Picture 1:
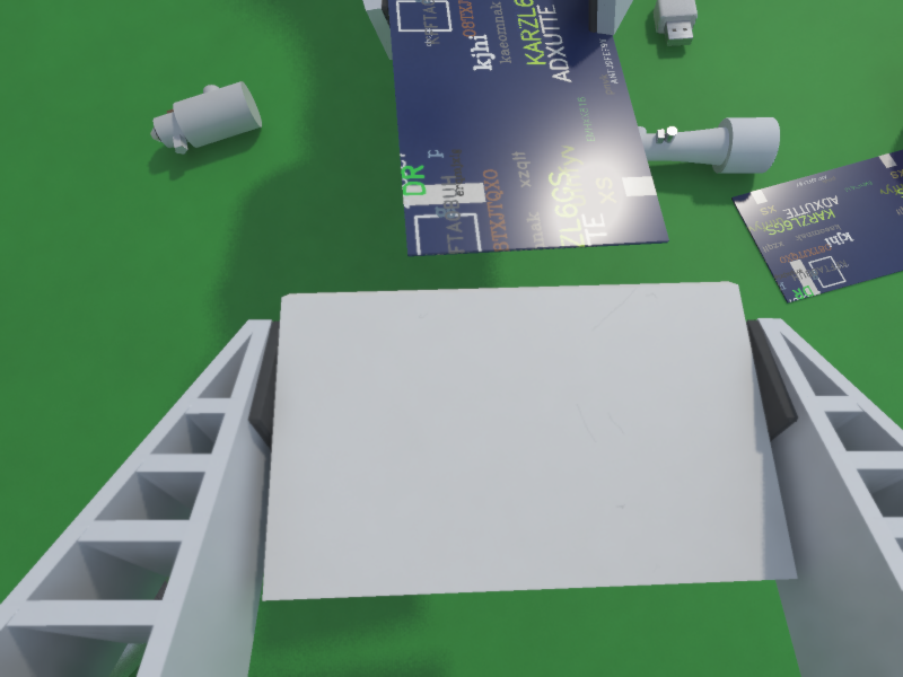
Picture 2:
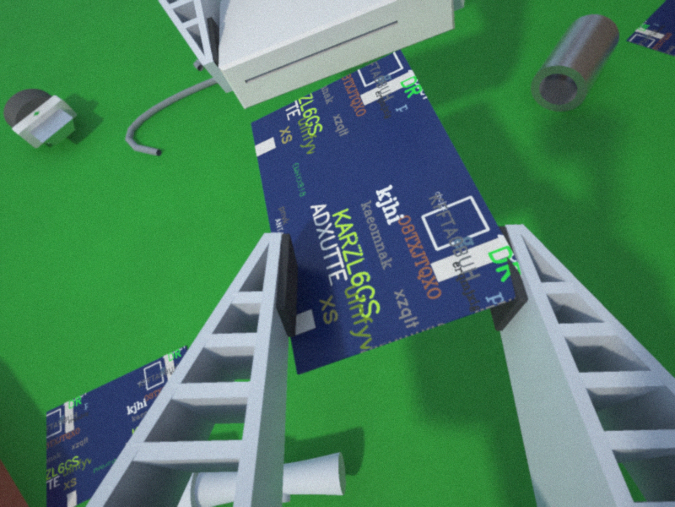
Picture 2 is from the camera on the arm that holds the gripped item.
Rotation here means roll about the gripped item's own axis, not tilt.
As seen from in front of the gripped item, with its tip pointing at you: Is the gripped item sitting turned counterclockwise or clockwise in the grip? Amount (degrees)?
18.3° clockwise

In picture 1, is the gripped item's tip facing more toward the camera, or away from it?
toward

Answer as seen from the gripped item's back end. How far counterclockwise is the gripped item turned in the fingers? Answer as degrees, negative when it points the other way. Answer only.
18.3

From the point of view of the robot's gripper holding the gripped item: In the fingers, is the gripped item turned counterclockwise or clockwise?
counterclockwise
